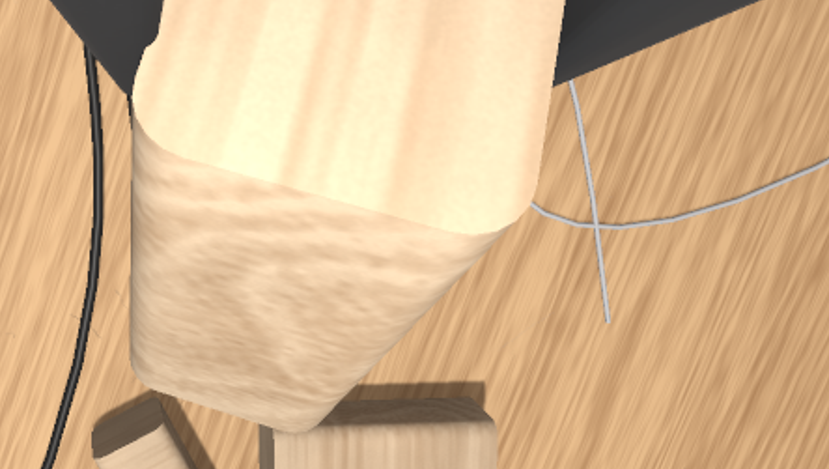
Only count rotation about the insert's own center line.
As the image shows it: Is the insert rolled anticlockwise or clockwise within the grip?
Clockwise
